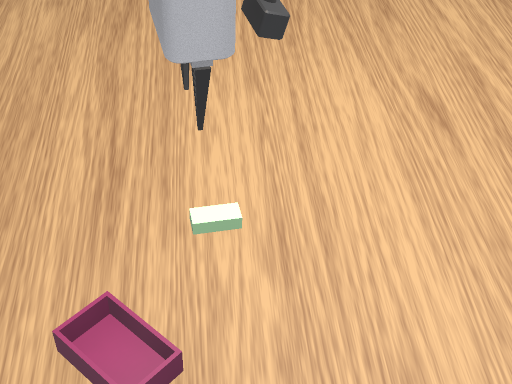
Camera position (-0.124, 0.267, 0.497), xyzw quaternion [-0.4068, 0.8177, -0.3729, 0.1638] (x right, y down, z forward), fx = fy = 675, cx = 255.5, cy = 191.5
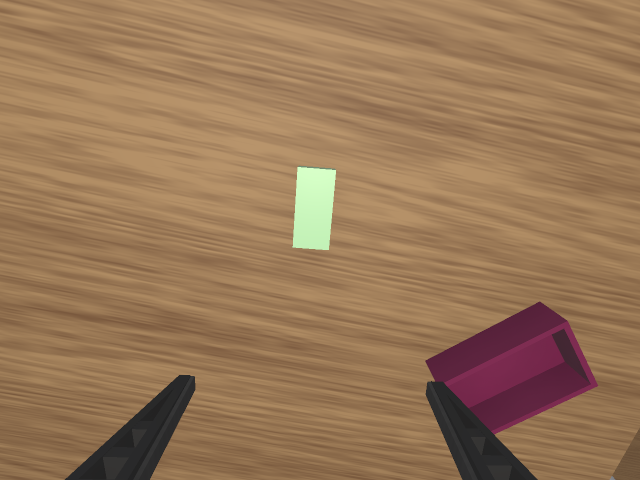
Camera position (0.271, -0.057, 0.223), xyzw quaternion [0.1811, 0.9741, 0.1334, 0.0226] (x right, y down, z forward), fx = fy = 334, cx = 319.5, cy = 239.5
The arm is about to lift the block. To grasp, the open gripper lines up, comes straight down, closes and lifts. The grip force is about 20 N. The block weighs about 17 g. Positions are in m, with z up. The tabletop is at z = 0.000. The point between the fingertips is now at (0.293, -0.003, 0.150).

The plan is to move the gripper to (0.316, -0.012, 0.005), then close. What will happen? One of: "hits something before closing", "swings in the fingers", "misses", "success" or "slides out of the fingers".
hits something before closing

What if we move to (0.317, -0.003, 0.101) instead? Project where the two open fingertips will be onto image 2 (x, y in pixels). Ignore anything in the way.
(185, 317) and (331, 321)

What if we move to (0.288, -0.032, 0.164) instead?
(129, 300) and (433, 308)

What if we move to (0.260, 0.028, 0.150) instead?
(361, 435) and (578, 440)

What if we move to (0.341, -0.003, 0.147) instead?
(48, 425) and (260, 429)
